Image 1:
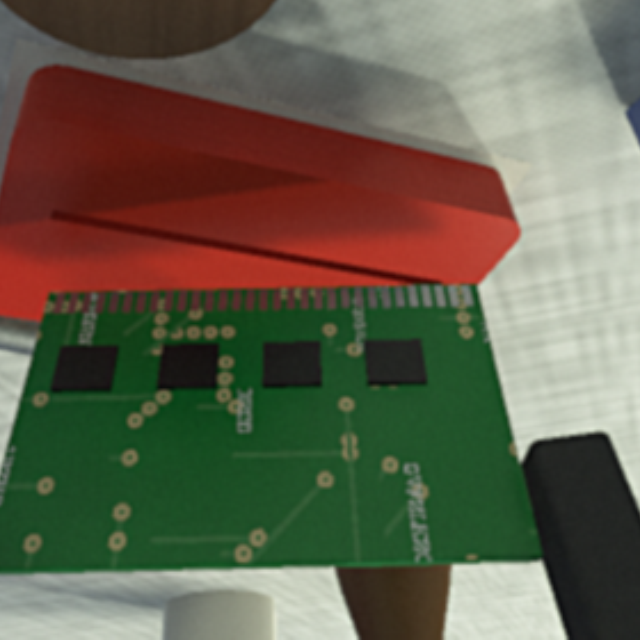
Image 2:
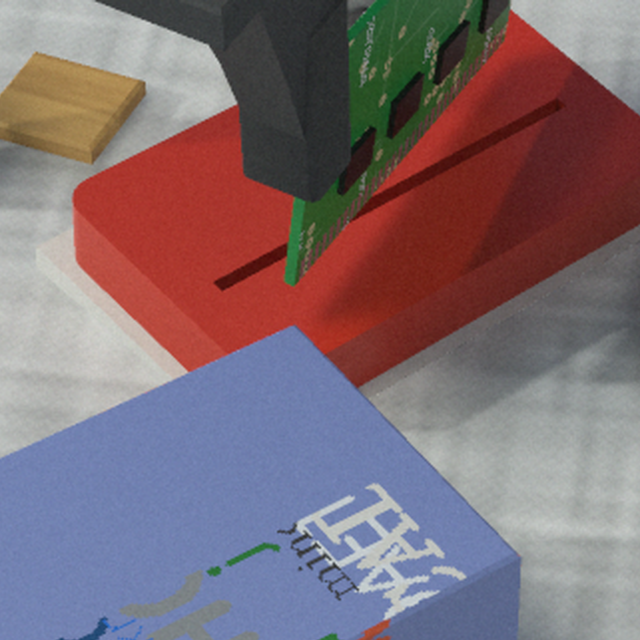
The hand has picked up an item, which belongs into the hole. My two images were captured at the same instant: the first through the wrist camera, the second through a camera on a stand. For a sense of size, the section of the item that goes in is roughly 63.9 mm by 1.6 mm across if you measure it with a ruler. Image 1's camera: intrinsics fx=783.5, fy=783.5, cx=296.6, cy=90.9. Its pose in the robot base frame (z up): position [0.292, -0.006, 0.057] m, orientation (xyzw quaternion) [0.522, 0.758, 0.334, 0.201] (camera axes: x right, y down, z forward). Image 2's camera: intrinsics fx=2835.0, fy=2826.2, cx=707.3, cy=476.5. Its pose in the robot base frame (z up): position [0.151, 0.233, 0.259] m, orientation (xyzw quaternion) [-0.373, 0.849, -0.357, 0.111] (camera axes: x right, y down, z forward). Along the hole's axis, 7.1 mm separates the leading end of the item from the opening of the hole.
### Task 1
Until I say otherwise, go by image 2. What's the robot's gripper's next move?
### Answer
Swing the item's rear end 3° left, pivoting on its leading end. Roll it 22° clockwise, as seen from its rear end. Then push it straight in.
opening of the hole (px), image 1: [260, 252]
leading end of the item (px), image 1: [263, 290]
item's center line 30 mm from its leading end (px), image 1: [260, 496]
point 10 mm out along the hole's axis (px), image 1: [263, 307]
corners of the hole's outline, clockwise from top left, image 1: [56, 210], [440, 280], [434, 288], [54, 220]
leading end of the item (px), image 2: [399, 156]
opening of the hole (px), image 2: [396, 190]
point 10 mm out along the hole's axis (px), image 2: [400, 140]
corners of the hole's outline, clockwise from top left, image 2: [215, 280], [554, 99], [563, 107], [225, 289]
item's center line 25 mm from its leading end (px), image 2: [421, 20]
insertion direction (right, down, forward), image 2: [-0.14, 0.64, 0.76]
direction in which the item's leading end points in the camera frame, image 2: [-0.20, 0.66, 0.73]
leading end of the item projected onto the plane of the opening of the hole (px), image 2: [396, 191]
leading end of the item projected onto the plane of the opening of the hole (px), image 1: [261, 251]
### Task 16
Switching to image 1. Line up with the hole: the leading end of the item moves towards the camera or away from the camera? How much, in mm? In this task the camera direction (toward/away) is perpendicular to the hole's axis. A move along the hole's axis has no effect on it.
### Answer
0 mm
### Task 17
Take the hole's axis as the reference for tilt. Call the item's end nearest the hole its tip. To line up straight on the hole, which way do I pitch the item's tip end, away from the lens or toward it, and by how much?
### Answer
Toward the lens, 2°
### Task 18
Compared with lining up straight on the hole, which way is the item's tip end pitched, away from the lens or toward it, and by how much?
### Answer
Away from the lens, 2°
